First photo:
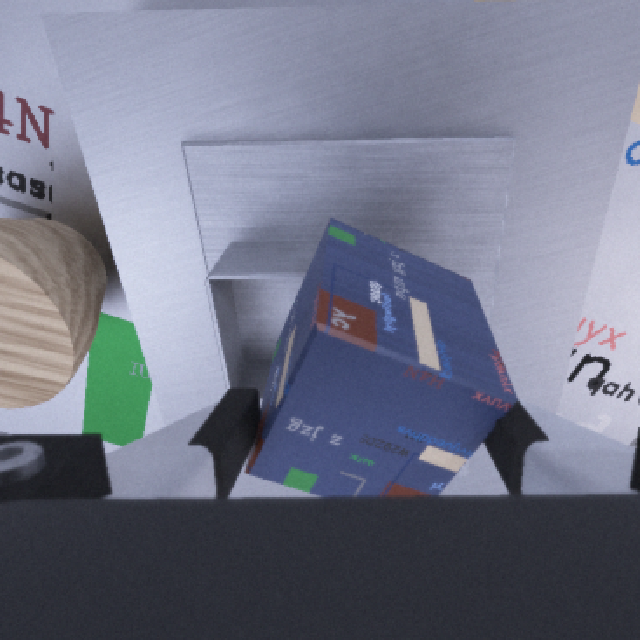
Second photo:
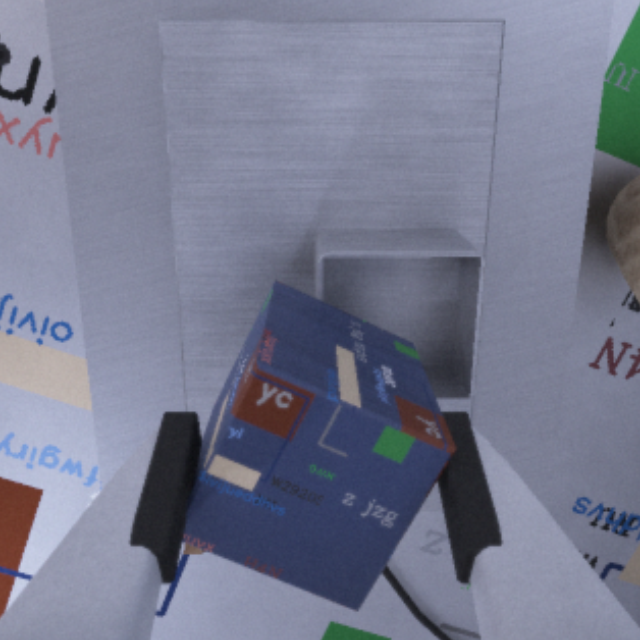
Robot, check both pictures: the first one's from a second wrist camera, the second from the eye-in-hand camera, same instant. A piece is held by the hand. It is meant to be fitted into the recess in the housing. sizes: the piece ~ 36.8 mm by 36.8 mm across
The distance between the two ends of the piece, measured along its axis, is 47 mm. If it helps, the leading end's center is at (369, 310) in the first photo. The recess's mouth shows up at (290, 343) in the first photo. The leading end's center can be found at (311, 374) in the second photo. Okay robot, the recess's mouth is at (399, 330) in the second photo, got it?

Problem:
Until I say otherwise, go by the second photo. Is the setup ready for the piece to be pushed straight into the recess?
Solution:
No. Swing the piece's back end 2° further from the camera, pivoting on its leading end. Roll it 26° anticlockwise, as seen from its back end. Move the piece 23.2 mm to the right and 5.9 mm nearer to the camera. Then push it straight in.

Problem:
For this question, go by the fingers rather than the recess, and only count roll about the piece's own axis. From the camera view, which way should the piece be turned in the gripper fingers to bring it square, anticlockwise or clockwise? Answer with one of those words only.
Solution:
anticlockwise

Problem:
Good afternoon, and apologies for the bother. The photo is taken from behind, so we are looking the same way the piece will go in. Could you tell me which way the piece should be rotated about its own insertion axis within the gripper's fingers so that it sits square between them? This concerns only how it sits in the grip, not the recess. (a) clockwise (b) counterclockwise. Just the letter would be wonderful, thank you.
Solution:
b
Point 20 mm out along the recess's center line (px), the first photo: (278, 386)
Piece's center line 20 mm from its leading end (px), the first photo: (370, 355)
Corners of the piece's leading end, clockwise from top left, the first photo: (332, 220), (465, 279), (399, 383), (281, 339)
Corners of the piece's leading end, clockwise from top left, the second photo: (277, 283), (408, 343), (343, 458), (218, 404)
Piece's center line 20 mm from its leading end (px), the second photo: (311, 415)
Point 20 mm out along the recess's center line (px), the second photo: (414, 368)
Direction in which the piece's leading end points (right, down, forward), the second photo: [0.00, -0.24, 0.97]
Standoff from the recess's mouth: 1.6 mm
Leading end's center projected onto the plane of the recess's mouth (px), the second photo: (311, 371)
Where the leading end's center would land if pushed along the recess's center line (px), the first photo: (369, 307)
